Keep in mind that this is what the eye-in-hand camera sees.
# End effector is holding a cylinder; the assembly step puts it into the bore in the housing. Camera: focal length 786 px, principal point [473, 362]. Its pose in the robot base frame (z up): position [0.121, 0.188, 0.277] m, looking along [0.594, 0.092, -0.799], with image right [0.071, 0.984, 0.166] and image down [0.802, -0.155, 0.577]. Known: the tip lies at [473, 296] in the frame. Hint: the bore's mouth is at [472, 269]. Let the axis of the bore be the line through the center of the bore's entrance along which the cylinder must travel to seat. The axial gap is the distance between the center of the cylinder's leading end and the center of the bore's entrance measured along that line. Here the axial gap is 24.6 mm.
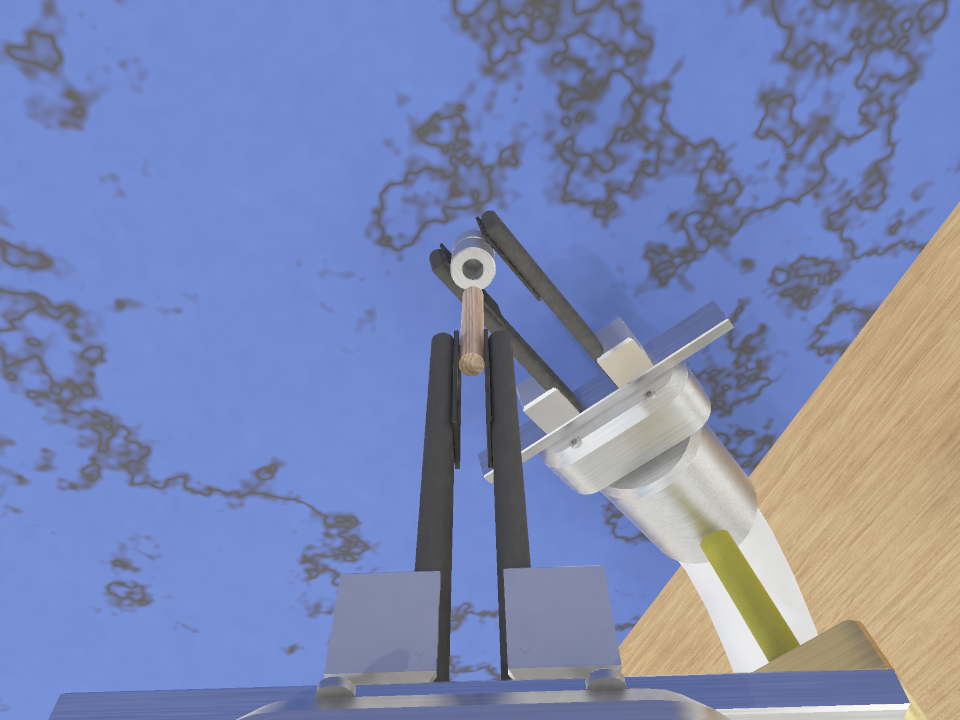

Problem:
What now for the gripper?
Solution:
It's lined up and straight, so slide it straight in.
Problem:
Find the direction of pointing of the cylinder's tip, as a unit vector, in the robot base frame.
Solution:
[0.23, 0.15, -0.96]
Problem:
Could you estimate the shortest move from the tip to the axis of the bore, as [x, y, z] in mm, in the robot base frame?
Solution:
[-0.2, -0.1, -0.1]
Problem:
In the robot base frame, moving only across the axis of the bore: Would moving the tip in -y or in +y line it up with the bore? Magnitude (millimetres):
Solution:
0 mm
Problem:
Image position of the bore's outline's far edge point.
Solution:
[472, 280]
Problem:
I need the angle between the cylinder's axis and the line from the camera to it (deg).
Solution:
19°
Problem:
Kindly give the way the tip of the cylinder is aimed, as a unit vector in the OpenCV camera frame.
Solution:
[0.01, -0.40, 0.92]
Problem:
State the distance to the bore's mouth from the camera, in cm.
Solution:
24.2 cm
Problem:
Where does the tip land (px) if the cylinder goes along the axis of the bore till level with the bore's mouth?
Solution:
[473, 270]
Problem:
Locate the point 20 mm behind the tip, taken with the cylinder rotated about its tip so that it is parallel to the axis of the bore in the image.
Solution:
[472, 321]
